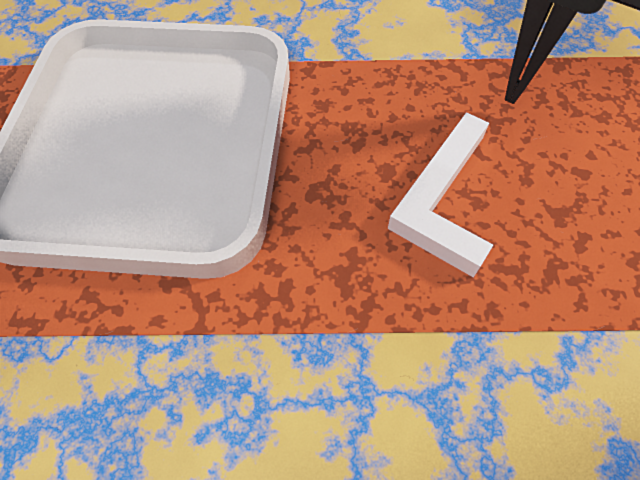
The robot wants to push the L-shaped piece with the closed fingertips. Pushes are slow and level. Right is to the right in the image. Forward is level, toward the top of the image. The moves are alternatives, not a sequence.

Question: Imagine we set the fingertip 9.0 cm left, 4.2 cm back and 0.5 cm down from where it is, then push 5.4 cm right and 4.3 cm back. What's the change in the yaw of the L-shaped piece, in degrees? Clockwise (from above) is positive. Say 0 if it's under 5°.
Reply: 37

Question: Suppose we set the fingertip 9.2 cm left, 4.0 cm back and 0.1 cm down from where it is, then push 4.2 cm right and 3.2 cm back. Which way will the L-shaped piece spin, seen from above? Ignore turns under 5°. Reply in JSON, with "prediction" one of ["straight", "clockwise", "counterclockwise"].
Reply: {"prediction": "clockwise"}

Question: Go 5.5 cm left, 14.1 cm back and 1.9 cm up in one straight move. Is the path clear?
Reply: Yes

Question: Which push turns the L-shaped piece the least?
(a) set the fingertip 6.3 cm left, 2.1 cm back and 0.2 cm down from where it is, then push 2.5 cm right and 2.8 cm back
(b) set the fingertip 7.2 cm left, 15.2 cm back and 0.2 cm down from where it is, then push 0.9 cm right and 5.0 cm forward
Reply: (b)

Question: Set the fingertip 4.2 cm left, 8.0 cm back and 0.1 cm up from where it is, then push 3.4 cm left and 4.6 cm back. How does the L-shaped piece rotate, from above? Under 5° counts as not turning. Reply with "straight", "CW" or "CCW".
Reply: CW
